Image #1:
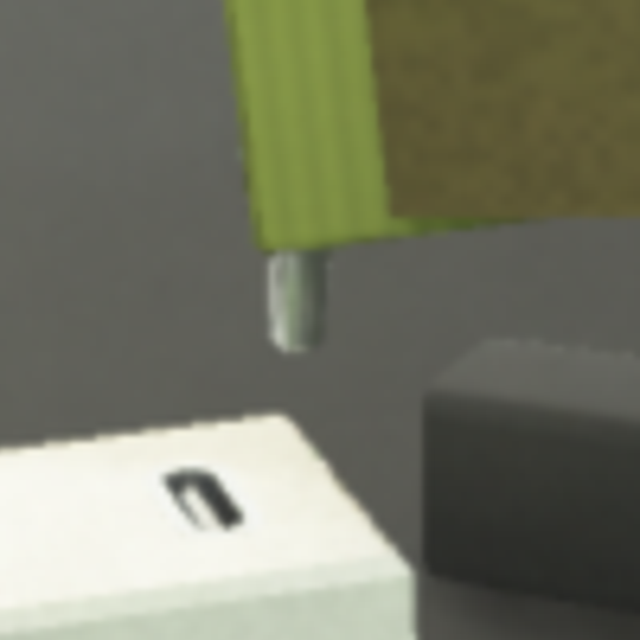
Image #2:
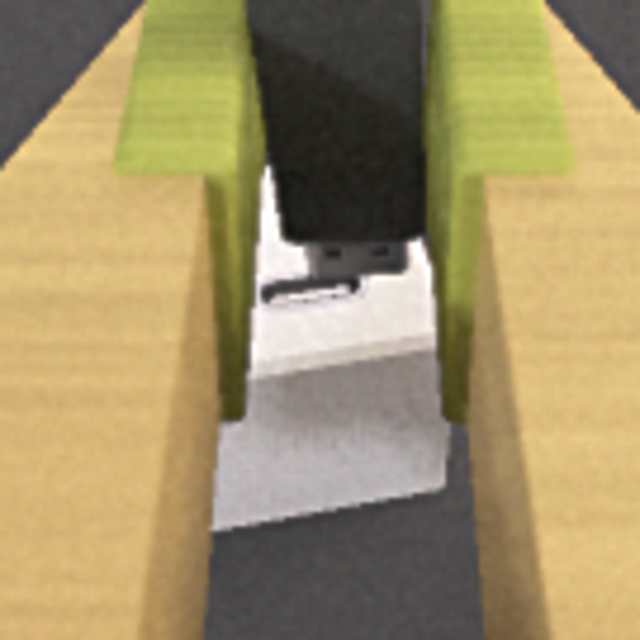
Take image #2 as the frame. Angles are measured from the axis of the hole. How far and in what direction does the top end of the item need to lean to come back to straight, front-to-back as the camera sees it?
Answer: 8° away from the camera
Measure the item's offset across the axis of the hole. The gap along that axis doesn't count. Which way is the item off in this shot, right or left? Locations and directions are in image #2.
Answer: It's off to the right.
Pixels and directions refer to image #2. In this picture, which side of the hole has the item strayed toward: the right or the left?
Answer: It has strayed toward the right.
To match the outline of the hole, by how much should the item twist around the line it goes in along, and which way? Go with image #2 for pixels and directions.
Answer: Anticlockwise, 13°.
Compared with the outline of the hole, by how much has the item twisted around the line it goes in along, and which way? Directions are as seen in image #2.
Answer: Clockwise, 13°.
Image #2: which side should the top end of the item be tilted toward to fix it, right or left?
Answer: right
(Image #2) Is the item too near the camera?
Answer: Yes
